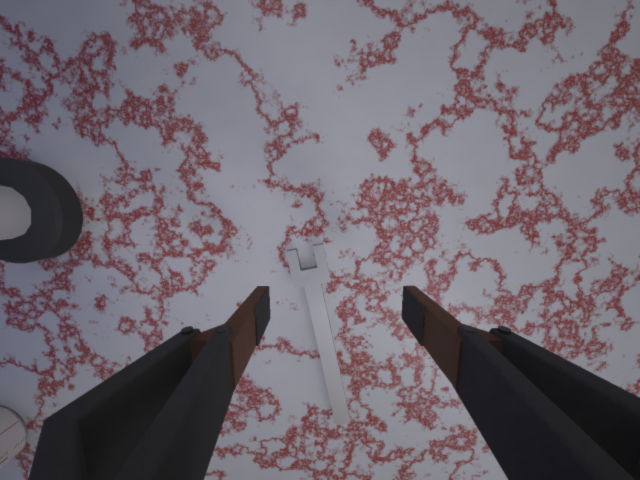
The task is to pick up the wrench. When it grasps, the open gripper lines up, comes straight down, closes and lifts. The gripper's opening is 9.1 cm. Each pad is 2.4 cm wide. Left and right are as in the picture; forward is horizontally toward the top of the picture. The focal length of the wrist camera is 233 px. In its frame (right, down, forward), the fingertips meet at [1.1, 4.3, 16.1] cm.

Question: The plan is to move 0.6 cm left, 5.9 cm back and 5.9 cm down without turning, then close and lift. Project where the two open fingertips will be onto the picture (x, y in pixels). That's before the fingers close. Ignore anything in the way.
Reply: [278, 334] and [371, 334]

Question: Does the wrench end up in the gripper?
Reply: Yes

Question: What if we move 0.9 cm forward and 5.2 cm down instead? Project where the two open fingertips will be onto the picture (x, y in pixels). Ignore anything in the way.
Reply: [282, 269] and [382, 268]

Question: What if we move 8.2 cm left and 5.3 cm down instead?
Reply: [192, 278] and [291, 277]

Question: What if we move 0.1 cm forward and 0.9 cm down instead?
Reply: [272, 295] and [397, 295]
